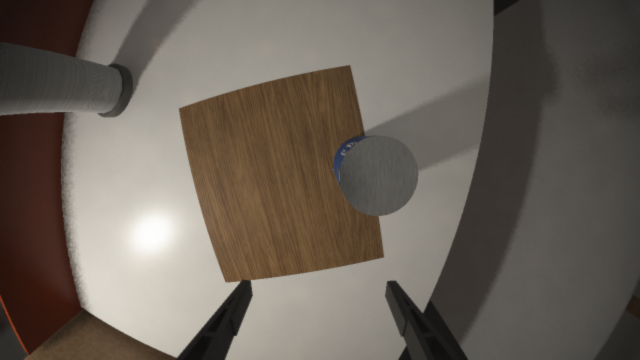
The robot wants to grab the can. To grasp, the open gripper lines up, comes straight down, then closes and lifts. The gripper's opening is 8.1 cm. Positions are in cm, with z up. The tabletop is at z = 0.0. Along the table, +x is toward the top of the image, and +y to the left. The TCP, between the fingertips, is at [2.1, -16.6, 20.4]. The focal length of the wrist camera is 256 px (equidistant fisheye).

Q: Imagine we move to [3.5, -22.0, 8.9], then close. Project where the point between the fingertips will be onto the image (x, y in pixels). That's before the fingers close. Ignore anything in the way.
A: [371, 213]

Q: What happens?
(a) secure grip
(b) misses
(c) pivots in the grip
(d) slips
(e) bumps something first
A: d

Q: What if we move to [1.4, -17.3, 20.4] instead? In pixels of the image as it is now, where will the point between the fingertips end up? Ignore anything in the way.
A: [330, 299]

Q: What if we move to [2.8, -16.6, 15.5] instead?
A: [319, 247]

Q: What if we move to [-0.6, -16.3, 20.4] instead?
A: [314, 324]

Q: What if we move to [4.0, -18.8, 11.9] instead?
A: [344, 218]

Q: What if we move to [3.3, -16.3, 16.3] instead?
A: [314, 246]

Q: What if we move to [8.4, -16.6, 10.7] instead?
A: [319, 166]

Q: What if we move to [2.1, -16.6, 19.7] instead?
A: [318, 284]

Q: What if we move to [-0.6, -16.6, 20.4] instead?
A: [319, 324]
